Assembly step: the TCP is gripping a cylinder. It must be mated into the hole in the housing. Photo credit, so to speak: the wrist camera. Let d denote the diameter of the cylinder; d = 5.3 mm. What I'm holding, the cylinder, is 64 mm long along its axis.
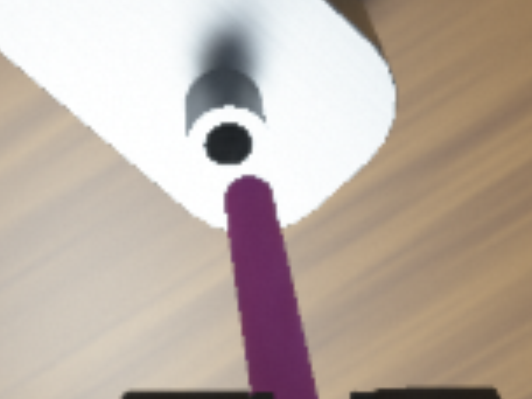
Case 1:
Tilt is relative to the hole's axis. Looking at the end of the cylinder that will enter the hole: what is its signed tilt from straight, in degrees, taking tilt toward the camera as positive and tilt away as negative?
-1.7°
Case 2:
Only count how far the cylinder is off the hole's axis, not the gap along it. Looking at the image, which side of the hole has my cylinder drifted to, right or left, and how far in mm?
Right, 1.3 mm
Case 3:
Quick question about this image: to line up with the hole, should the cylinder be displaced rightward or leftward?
It should be displaced leftward.
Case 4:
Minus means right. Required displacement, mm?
1.3 mm
